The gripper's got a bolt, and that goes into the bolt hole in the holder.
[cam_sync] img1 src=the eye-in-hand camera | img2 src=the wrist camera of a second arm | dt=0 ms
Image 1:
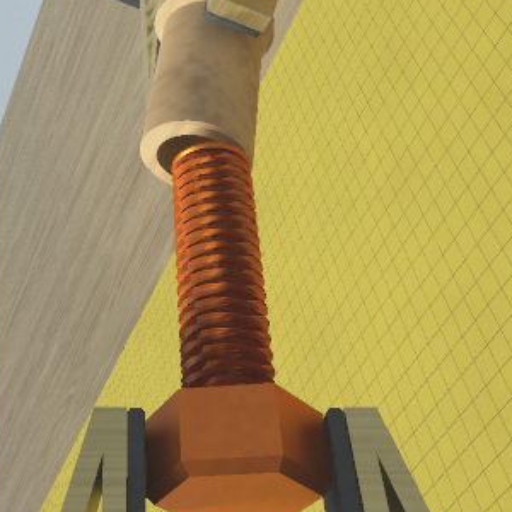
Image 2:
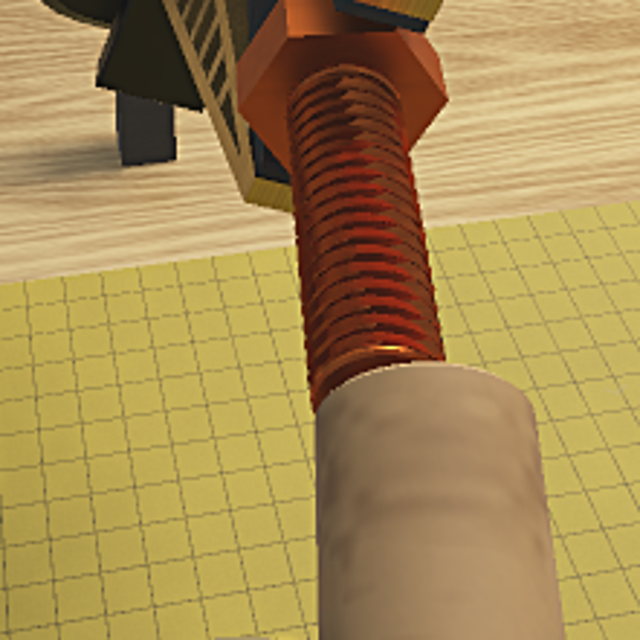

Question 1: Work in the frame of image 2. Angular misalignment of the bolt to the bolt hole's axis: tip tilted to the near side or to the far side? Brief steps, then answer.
Tip at [380, 400]
30 mm back along its center line: [342, 103]
If it were straight, that would be at [362, 60]
The difference has a component of 37.1 px to the far side
At about 7.76 px/mm, that's 37.1 / 7.76 = 4.8 mm
Its back end leans asin(4.8 / 30) = 9° that way, so its tip points to the near side
=> Near side
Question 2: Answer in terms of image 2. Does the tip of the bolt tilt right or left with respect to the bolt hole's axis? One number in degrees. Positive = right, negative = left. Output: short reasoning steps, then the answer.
Tip at [380, 400]
30 mm back along its center line: [342, 103]
If it were straight, that would be at [362, 60]
The difference has a component of 23.1 px left
At about 11.88 px/mm, that's 23.1 / 11.88 = 1.9 mm
Its back end leans asin(1.9 / 30) = 4° that way, so its tip points right
=> 4
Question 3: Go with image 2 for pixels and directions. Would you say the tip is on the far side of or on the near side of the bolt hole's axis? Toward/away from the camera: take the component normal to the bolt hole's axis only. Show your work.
Image 2: tip at [380, 400], bolt hole at [424, 417]
Image 1: tip at [210, 163], bolt hole at [195, 159]
Let g be the gap along the axis, d the offset away from image 2's camera, and s the offset to the right in image 2
s ≈ -2.8 mm
In image 2 it looks 1.2 mm out along the axis: 0.88 g - 0.47 d - 0.01 s = 1.2
In image 1 it looks 1.9 mm across the axis (right is positive): 0.91 d - 0.4 s = 1.9
Solving: g = 1.8 mm, d = 0.9 mm
=> Far side
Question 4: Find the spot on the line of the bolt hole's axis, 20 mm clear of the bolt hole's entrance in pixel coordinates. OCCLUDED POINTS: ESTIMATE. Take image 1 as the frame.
[174, 310]
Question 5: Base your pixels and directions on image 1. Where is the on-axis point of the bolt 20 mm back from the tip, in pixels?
[223, 322]
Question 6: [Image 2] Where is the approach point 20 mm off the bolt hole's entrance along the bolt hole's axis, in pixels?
[405, 169]
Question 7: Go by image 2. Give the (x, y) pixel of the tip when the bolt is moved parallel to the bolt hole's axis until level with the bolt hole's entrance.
[382, 425]
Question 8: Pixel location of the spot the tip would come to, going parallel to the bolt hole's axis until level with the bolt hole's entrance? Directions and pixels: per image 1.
[212, 151]
